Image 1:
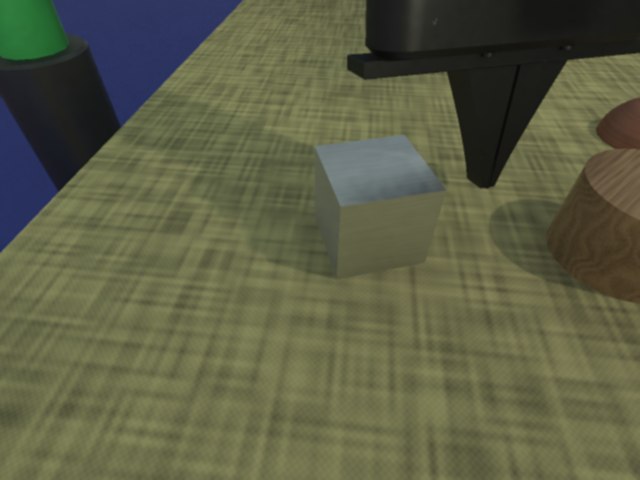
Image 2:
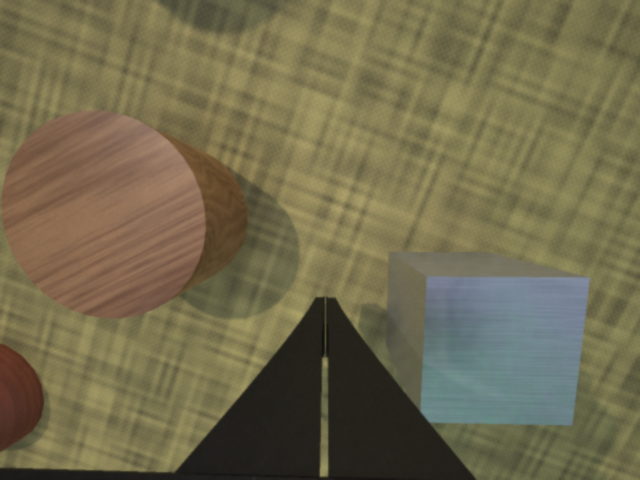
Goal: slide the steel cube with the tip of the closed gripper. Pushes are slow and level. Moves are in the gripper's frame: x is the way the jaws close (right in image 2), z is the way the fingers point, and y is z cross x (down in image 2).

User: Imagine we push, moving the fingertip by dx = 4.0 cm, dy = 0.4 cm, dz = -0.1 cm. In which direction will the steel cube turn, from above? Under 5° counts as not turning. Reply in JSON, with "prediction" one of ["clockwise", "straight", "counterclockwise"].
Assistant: {"prediction": "straight"}
